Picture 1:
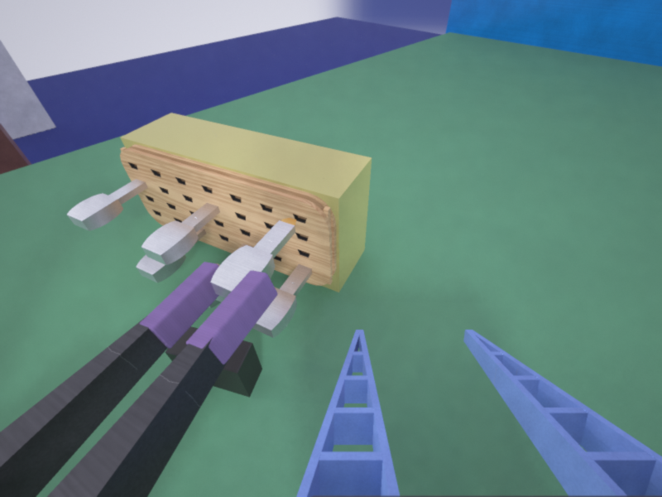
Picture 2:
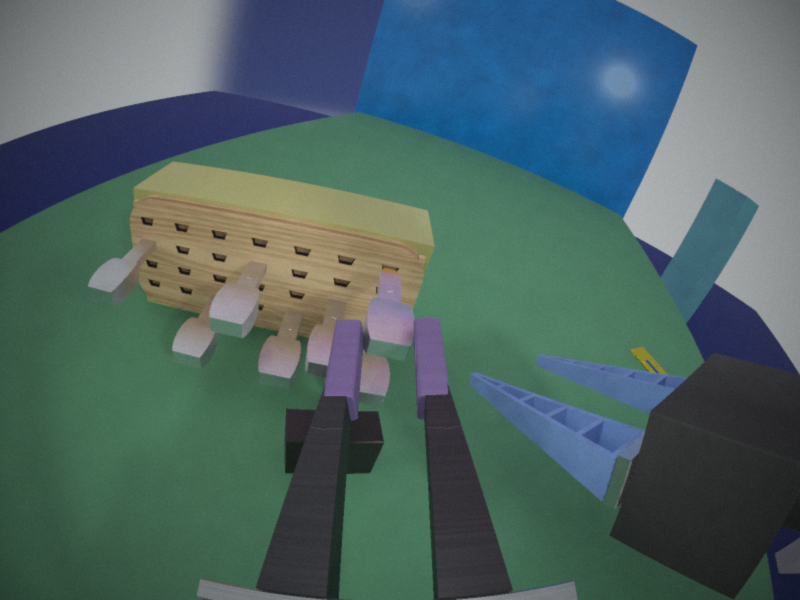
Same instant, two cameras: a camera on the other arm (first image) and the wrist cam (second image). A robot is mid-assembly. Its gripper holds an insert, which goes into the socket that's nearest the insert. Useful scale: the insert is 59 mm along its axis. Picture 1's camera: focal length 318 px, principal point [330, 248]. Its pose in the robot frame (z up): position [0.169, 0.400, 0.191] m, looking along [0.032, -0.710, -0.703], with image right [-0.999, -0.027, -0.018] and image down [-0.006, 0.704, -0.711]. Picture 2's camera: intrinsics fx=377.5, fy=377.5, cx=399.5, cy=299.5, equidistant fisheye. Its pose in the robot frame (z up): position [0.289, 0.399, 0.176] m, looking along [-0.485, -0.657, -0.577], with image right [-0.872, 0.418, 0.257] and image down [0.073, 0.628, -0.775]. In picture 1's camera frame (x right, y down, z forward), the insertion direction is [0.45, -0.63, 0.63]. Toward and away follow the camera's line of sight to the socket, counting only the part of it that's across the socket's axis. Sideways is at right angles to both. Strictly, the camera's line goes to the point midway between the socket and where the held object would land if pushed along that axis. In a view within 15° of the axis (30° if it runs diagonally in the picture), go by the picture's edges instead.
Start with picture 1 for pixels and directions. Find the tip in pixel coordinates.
[293, 220]
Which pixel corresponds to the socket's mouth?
[300, 219]
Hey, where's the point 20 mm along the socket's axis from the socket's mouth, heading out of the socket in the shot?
[281, 239]
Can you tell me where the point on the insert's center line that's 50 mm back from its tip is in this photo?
[238, 280]
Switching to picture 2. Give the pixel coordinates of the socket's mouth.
[389, 270]
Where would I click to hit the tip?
[389, 270]
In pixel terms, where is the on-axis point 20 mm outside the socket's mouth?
[389, 291]
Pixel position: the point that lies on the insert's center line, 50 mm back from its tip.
[388, 335]
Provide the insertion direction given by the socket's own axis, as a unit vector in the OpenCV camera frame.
[-0.01, -0.60, 0.80]
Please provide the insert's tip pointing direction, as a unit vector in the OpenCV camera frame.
[-0.01, -0.60, 0.80]
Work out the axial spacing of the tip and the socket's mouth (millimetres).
6 mm
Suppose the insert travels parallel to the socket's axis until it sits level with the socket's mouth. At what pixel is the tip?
[389, 264]
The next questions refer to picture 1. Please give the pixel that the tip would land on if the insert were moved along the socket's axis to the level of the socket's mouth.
[298, 214]
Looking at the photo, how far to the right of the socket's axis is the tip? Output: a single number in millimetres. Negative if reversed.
-3
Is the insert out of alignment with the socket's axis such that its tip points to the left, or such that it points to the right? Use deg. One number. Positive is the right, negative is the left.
0
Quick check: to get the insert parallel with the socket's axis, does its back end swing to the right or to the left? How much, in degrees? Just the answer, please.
0°
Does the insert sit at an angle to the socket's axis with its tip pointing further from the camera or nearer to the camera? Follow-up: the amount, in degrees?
0°
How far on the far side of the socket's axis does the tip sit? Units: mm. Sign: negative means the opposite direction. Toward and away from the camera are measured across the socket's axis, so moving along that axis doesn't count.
-2
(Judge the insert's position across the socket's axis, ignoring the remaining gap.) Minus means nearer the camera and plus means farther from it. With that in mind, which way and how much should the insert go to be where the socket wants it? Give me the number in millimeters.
+2 mm
